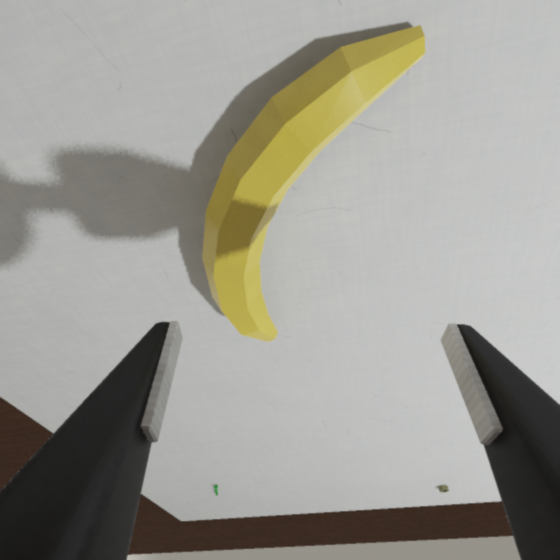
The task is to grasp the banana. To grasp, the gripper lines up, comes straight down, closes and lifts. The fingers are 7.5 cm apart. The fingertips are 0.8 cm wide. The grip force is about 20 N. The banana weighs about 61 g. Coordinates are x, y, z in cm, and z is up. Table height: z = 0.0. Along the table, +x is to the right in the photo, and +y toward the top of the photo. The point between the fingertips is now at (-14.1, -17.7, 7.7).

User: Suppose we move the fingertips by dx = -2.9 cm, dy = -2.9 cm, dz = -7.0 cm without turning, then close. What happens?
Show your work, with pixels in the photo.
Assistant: Open fingertips: (158, 252) and (317, 253)
Their height above the table: 0.8 cm
Way in: clear.
The fingers overlap it by 1.5 cm from their tips.
Width at the pads: 2.7 cm
Once gripped, the pads press on it about 5° from head-on.
Weight: about 61 g
Center of mass: (259, 223), 2.4 cm horizontally from the middle of where it's gripped
The pads can hold that.
Answer: It's held firmly, and lifts cleanly.

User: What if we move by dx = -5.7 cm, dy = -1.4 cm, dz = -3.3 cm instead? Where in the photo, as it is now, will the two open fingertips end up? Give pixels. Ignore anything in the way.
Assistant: (54, 283) and (254, 285)

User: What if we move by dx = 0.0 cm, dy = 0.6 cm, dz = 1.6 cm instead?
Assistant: (163, 366) and (472, 369)
